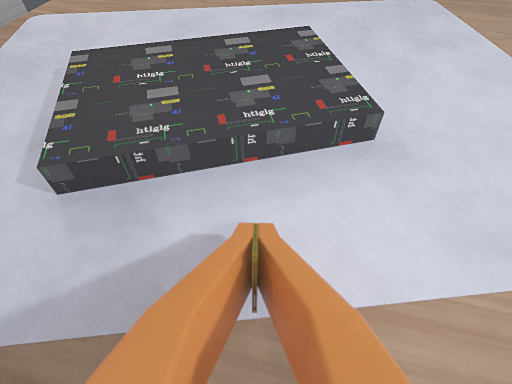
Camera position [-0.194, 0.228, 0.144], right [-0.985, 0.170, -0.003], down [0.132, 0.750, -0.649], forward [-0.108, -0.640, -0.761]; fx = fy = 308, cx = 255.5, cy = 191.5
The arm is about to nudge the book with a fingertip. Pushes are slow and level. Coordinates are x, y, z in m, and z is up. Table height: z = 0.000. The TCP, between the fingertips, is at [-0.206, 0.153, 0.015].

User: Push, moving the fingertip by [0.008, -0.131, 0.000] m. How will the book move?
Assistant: It slides along with almost no turn.

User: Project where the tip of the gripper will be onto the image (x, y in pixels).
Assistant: [215, 96]

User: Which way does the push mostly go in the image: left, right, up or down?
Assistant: up
